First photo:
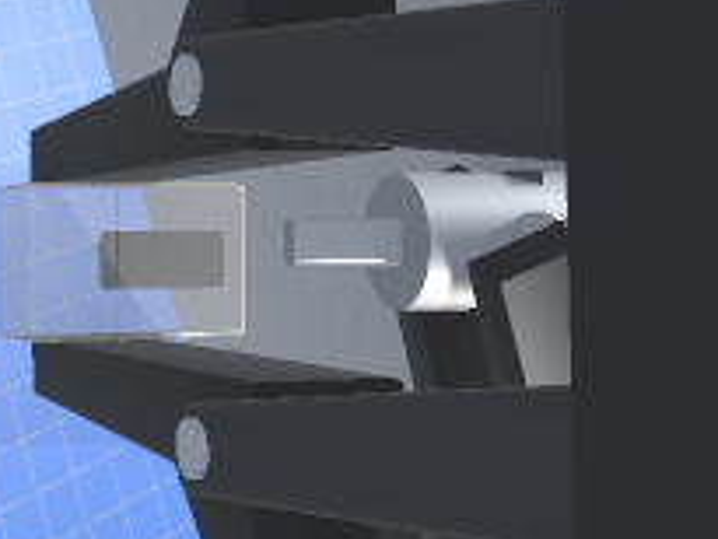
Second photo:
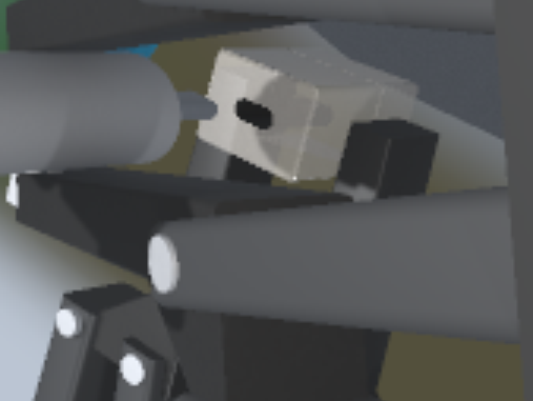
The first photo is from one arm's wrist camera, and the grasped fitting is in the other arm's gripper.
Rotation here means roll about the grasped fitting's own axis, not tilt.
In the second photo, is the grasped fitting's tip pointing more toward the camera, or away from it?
away
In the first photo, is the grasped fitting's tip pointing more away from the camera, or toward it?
toward
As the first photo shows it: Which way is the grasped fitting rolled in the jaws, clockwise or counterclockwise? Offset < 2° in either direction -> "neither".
counterclockwise
